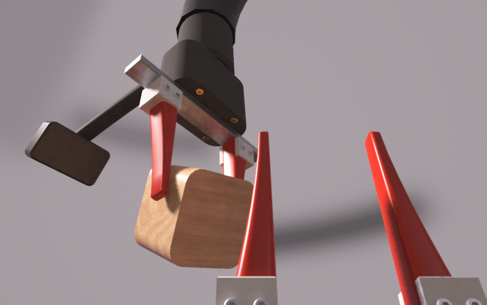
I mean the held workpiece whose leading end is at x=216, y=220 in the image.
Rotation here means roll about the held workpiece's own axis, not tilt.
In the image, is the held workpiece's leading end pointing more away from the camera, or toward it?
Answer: toward
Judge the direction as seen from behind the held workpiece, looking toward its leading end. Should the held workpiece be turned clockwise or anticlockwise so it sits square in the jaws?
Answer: anticlockwise
